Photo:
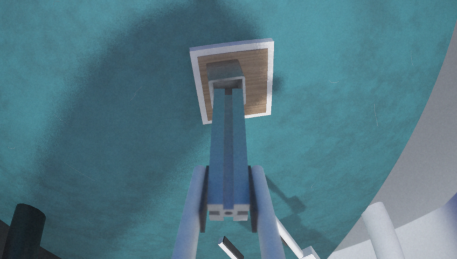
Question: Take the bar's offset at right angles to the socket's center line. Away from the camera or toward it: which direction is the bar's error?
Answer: Toward the camera.
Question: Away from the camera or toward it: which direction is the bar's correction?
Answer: Away from the camera.
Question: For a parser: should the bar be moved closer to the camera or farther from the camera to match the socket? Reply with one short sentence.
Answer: It should be moved farther from the camera.
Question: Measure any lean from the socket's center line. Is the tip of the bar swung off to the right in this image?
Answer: Yes.
